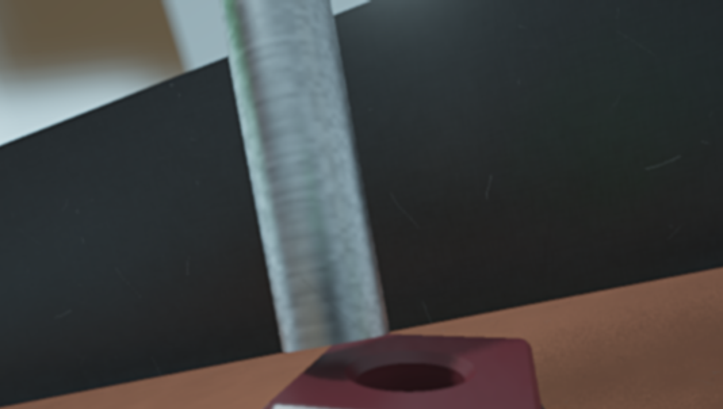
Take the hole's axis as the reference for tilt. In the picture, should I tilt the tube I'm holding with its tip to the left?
Yes
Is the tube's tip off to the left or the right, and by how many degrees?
The right, 8°
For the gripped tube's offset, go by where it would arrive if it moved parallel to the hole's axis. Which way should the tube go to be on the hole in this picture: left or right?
right
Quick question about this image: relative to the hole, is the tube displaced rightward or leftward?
It's displaced leftward.
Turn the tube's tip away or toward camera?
away
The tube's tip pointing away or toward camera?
toward
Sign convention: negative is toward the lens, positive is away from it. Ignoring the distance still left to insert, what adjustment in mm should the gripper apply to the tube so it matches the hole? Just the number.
-2.1
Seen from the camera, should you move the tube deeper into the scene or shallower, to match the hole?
Shallower
